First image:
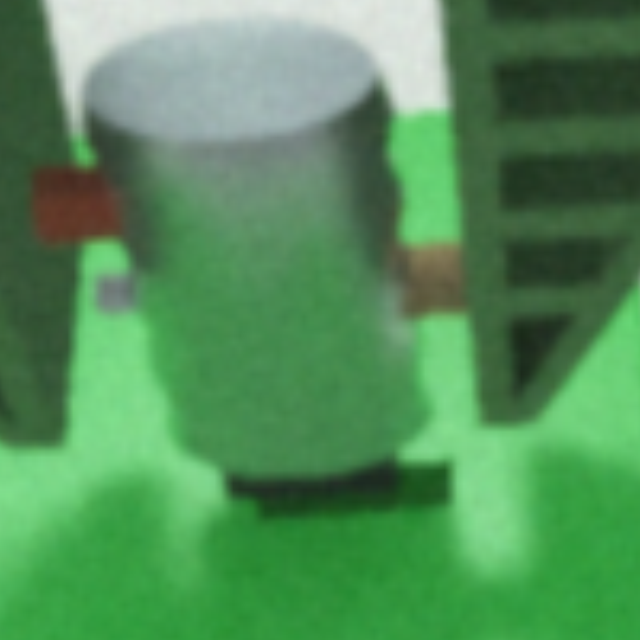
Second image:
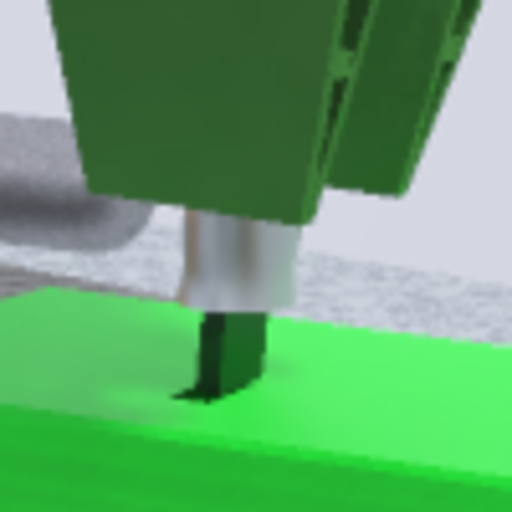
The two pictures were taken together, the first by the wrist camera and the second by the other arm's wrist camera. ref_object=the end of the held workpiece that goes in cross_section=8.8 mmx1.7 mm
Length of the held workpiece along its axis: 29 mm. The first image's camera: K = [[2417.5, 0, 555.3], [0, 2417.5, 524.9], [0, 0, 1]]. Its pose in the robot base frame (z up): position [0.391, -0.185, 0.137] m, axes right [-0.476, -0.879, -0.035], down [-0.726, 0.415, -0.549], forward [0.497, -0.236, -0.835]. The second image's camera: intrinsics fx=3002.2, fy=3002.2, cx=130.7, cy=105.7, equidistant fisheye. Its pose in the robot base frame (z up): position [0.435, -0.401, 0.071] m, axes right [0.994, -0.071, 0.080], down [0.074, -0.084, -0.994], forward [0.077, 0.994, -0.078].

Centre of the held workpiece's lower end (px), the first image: (314, 482)
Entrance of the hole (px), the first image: (354, 489)
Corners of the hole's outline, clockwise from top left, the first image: (254, 473), (453, 458), (455, 505), (254, 521)
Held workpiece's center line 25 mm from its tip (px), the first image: (242, 141)
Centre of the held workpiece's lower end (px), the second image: (229, 385)
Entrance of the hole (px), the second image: (212, 390)
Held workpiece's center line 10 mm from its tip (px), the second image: (242, 237)
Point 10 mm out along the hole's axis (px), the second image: (225, 241)
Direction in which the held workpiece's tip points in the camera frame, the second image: [-0.08, 0.99, 0.08]
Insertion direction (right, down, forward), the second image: [-0.08, 0.99, 0.08]
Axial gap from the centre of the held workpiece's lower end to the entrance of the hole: 0.2 mm
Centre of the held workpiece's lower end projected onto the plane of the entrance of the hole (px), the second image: (229, 387)
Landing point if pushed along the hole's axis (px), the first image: (314, 484)

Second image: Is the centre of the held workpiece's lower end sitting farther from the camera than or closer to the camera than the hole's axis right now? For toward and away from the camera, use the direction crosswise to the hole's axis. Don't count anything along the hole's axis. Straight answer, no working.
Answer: Farther

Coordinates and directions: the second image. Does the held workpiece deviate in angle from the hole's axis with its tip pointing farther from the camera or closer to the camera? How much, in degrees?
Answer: 0.0°

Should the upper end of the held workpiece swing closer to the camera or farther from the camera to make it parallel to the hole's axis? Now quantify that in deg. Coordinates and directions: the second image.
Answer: 0.0°

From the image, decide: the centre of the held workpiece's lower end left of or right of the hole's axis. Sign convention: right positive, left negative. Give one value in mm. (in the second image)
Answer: 1.1

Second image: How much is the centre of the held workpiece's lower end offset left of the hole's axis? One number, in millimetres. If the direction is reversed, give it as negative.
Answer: -1.1

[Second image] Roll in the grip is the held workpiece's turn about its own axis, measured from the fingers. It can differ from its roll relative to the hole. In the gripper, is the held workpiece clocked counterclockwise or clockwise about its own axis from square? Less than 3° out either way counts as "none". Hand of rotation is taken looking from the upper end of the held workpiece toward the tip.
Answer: none
